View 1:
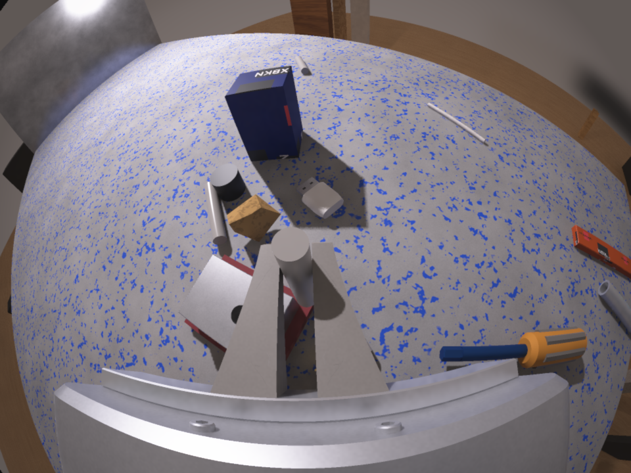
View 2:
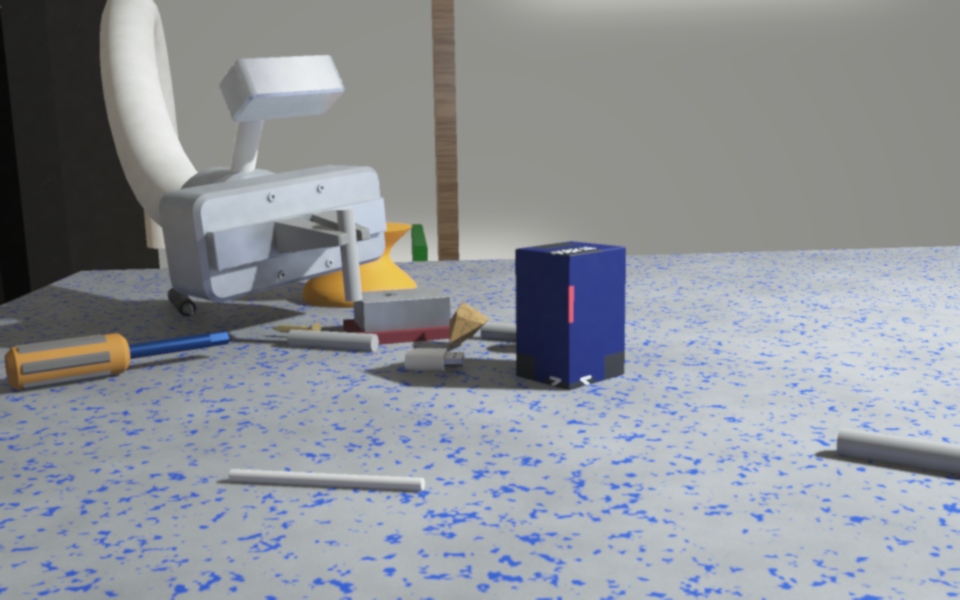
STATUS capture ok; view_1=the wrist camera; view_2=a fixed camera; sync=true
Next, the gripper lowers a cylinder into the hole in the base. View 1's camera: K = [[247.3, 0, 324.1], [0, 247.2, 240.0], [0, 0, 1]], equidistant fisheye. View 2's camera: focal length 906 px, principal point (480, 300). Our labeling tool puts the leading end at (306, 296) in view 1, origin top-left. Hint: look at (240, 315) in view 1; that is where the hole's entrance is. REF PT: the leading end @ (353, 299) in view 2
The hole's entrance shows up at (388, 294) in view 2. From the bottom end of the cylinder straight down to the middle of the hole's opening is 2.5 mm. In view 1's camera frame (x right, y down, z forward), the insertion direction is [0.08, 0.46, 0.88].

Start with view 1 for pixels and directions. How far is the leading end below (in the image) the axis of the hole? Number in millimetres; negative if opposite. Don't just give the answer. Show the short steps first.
Leading end at (306, 296), hole at (240, 315)
Gap along the axis ≈ 2.5 mm
Pushed straight in, it lands at (307, 298)
Its miss has a component of 18.5 px up in the image
Scale that way ≈ 2.17 px/mm
Offset = 18.5 / 2.17 = 8.5 mm
Answer: -8.5

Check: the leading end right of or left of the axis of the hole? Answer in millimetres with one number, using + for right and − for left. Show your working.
Leading end at (306, 296), hole at (240, 315)
Gap along the axis ≈ 2.5 mm
Pushed straight in, it lands at (307, 298)
Its miss has a component of 66.6 px right
Scale that way ≈ 2.15 px/mm
Offset = 66.6 / 2.15 = 31.0 mm
Answer: +31.0

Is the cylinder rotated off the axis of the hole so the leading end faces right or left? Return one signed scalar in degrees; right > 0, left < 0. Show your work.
Leading end at (306, 296)
50 mm back along its center line: (290, 244)
If it were straight, that would be at (277, 245)
The difference has a component of 12.7 px right
At about 3.95 px/mm, that's 12.7 / 3.95 = 3.2 mm
Its rear end leans asin(3.2 / 50) = 4° that way, so its leading end points left
Answer: -4

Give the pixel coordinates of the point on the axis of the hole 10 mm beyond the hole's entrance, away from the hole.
(231, 310)

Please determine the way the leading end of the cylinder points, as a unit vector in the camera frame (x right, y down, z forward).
[0.01, 0.46, 0.89]

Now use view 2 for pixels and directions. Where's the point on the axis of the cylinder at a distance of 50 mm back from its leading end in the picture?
(344, 209)

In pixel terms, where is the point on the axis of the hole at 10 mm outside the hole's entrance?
(387, 277)

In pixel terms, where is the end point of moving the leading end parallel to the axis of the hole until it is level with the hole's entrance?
(353, 304)
